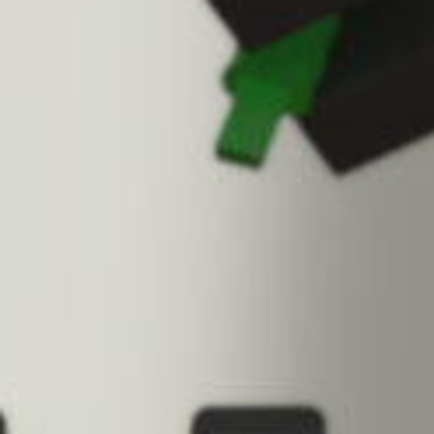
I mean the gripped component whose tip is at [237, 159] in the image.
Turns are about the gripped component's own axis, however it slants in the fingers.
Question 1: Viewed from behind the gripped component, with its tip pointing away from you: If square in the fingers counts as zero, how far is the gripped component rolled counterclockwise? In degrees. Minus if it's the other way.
32

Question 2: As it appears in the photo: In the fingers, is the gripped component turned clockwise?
Yes

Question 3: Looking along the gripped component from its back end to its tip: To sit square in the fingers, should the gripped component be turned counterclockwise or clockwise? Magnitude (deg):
Clockwise, 32°
